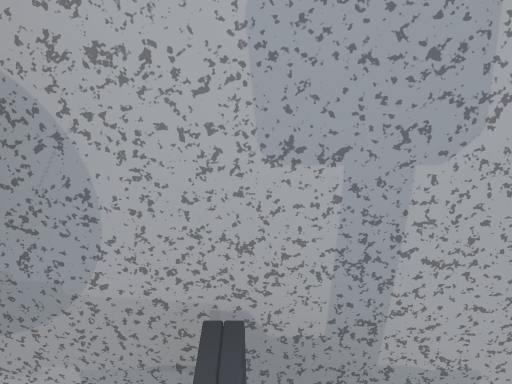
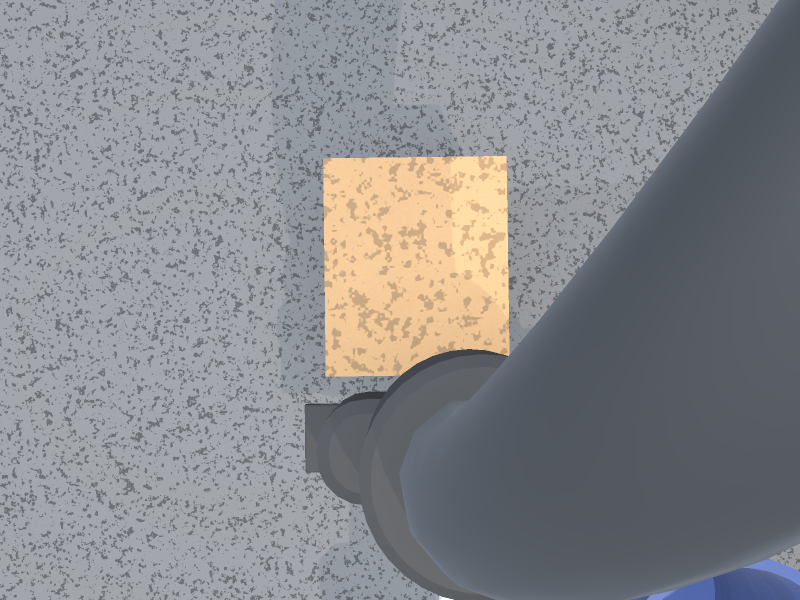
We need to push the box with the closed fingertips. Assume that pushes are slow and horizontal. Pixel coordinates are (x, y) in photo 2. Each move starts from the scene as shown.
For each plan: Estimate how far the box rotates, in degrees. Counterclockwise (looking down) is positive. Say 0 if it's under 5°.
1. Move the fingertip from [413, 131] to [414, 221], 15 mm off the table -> 0
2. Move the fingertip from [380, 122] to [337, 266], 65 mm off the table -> 37
